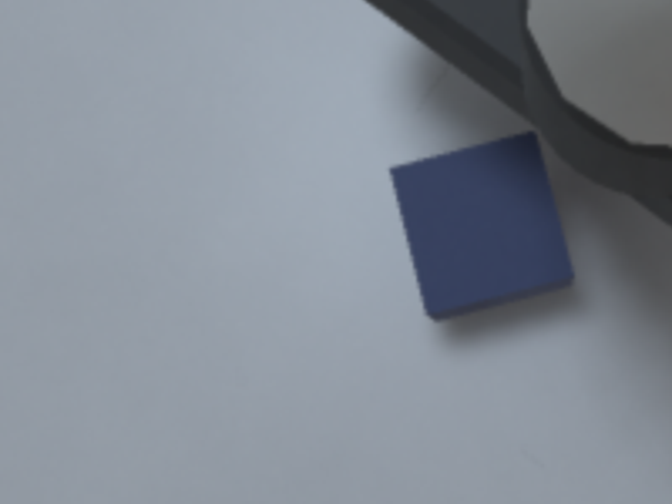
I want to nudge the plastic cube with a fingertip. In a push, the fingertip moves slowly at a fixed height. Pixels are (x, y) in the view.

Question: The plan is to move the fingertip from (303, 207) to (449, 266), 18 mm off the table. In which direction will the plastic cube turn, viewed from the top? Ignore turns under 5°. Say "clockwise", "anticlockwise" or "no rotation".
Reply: anticlockwise
